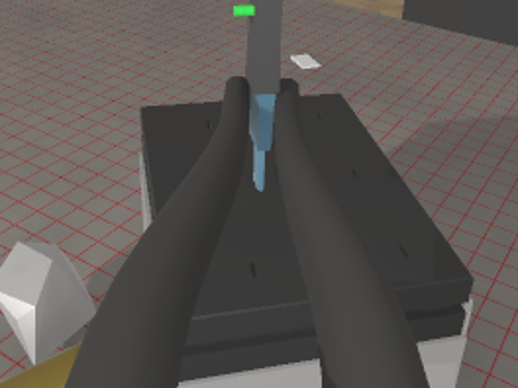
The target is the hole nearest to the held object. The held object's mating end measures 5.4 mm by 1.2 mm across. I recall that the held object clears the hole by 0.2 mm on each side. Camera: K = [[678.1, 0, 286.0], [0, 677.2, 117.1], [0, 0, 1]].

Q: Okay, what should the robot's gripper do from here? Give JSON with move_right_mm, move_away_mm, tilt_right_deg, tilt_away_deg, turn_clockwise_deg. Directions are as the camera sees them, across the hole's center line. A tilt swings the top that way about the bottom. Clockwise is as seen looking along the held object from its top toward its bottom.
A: {"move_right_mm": 0.0, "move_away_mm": 0.1, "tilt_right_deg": 0, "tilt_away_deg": 0, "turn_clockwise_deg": 0}
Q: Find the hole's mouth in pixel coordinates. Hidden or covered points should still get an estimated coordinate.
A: (254, 270)
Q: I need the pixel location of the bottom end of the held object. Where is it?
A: (258, 184)
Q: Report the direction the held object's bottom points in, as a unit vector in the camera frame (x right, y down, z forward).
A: [-0.05, 0.88, 0.47]
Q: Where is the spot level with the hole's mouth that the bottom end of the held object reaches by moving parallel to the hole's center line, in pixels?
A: (254, 270)
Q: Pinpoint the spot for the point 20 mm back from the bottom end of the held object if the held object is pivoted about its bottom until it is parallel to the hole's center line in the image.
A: (261, 101)
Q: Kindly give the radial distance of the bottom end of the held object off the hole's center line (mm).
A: 0.1 mm
